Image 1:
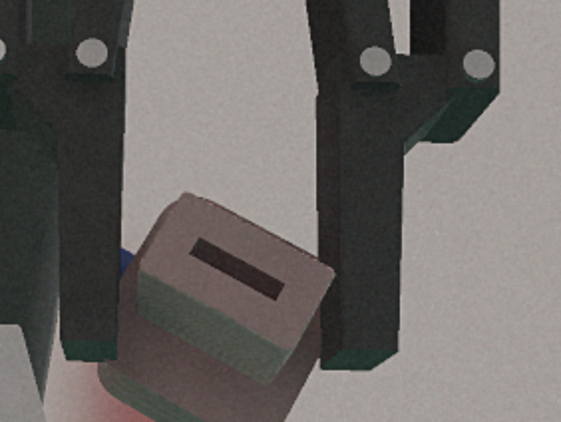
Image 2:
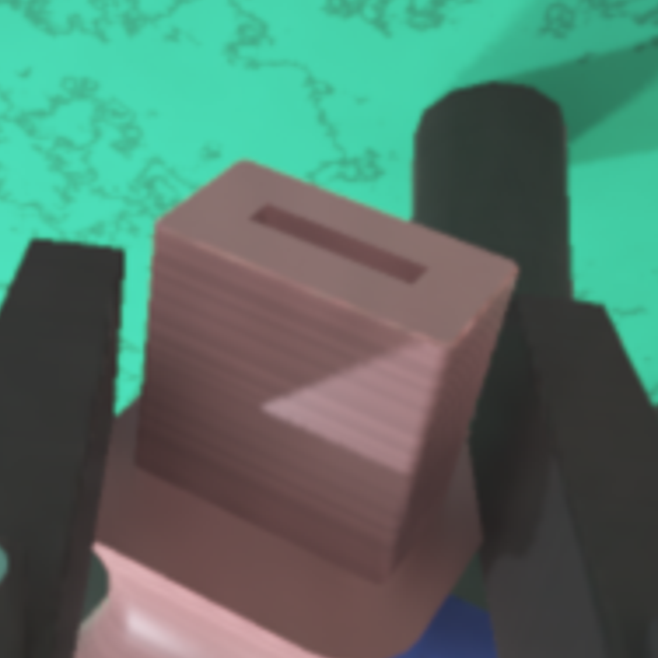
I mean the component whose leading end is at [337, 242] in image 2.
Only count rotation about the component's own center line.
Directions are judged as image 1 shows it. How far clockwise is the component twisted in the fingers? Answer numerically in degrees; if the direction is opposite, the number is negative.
28
